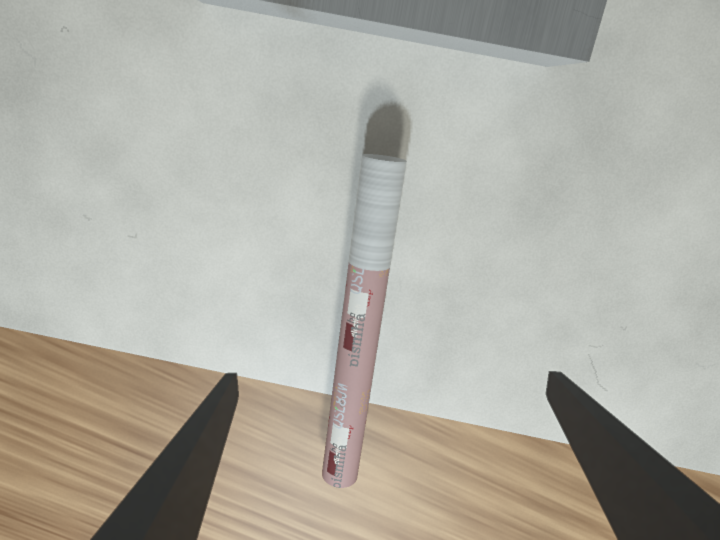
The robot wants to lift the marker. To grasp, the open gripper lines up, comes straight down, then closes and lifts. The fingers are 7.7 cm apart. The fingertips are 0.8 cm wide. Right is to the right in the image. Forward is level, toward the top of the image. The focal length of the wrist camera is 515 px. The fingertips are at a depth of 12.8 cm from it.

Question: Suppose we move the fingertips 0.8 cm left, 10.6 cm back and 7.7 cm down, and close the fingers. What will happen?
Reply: The fingers miss it, and close on air.

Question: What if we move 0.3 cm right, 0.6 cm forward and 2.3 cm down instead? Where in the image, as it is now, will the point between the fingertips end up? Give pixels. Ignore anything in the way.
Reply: (397, 322)

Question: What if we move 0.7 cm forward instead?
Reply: (393, 357)
